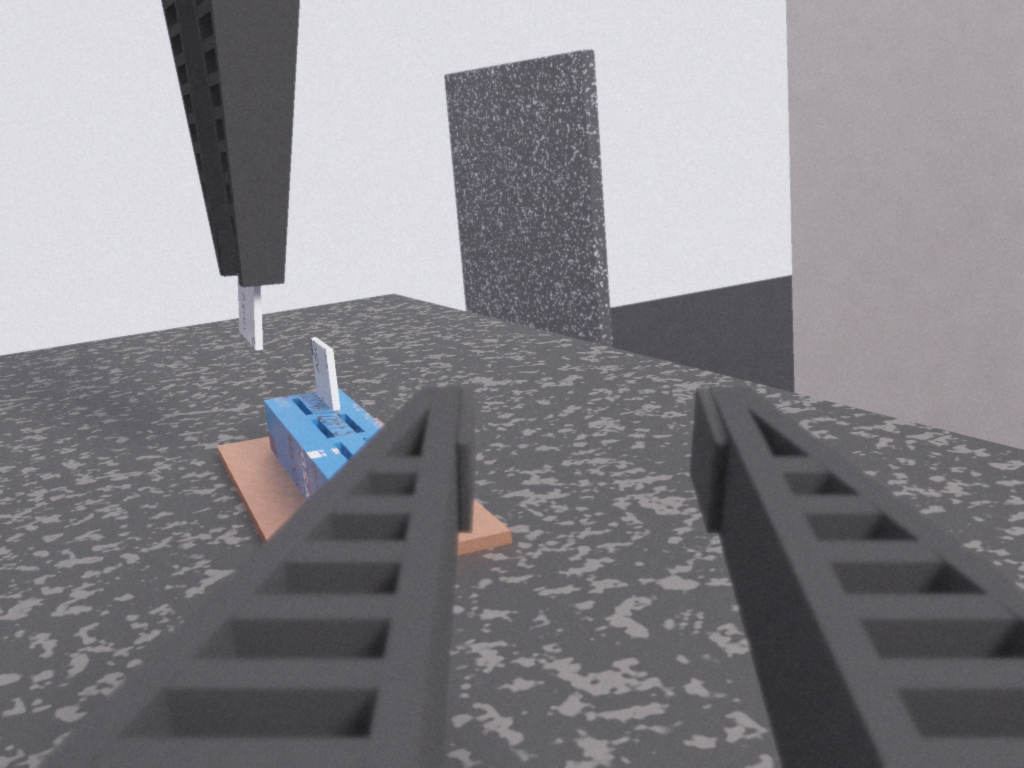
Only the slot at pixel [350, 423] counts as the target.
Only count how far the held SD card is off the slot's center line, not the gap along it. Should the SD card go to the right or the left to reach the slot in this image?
The right

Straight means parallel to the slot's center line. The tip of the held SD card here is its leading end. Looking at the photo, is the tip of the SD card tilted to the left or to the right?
To the left.

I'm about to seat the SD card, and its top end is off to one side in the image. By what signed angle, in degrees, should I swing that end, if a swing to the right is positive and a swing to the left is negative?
-6°

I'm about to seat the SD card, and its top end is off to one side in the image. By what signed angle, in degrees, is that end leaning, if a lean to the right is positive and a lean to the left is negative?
6°

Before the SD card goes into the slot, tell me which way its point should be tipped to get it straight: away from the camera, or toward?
Toward

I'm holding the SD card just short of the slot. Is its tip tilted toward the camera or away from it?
Away from the camera.

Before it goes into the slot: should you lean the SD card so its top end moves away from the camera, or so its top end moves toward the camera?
away

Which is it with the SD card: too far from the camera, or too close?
Too far from the camera, 22 mm.

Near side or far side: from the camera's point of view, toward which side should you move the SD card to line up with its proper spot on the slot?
Near side
